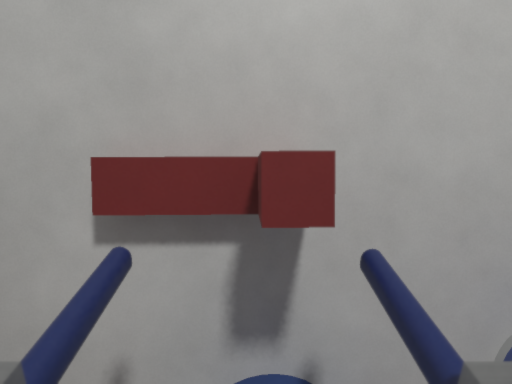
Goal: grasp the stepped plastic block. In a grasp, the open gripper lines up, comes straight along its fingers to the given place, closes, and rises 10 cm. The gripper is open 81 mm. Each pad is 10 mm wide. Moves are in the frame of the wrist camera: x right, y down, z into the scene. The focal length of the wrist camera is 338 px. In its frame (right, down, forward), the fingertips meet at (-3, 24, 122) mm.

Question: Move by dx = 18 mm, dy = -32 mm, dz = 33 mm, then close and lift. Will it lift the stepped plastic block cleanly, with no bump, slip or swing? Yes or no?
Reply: Yes
